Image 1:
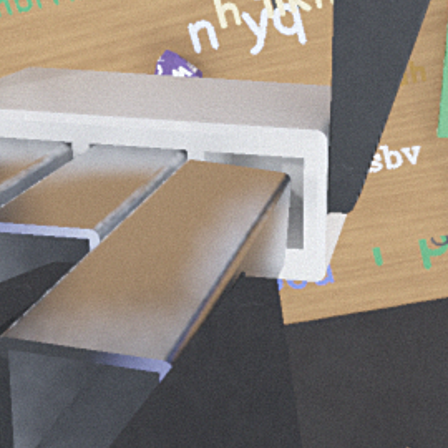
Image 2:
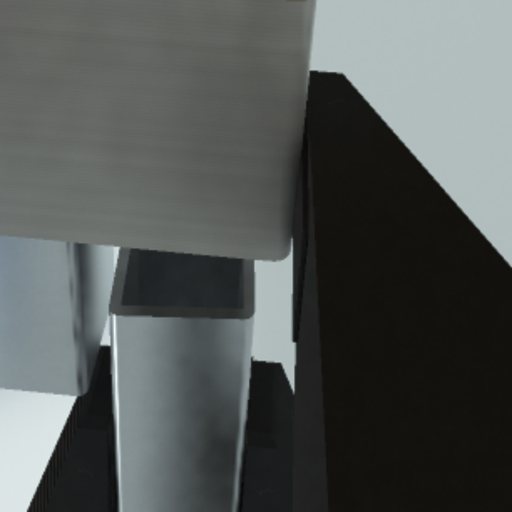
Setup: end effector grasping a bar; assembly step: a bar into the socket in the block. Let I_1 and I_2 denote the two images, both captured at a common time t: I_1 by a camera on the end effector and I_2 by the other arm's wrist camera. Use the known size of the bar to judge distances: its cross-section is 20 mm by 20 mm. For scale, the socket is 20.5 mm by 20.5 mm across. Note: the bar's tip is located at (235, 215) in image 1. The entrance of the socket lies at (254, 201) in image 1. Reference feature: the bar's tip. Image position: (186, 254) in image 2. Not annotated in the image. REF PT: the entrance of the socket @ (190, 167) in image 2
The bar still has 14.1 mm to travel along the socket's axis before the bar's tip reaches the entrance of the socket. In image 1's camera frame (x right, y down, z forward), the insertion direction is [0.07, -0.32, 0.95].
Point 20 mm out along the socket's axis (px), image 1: (225, 243)
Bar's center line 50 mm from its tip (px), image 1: (117, 379)
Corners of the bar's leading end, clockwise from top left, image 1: (184, 158), (291, 173), (284, 270), (181, 255)
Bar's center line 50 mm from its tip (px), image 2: (182, 457)
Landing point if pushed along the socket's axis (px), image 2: (188, 182)
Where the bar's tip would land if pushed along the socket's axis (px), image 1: (254, 188)

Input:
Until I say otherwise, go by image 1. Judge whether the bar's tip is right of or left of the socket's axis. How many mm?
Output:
Right, 0.2 mm

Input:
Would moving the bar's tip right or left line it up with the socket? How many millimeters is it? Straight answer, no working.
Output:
Left, 0.2 mm

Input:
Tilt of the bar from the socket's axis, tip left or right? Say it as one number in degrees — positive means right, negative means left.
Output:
0

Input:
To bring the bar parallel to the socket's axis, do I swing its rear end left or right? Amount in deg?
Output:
0°

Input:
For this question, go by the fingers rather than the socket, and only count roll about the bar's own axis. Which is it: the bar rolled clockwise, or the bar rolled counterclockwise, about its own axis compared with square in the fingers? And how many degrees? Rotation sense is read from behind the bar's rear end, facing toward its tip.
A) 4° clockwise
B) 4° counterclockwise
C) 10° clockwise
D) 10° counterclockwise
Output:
A

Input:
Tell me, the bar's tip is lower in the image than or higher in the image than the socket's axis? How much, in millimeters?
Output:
Higher, 2.9 mm

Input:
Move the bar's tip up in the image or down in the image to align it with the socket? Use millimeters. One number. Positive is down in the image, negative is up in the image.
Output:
2.9

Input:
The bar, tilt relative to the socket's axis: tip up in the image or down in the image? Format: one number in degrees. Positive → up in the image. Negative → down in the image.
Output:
0

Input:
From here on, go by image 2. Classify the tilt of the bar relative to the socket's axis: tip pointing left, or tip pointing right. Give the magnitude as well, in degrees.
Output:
0°

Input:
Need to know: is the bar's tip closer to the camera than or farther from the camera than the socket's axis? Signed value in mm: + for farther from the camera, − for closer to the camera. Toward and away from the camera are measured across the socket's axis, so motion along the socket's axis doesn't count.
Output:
-2.9

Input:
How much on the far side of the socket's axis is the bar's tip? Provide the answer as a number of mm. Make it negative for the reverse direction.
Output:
-2.9
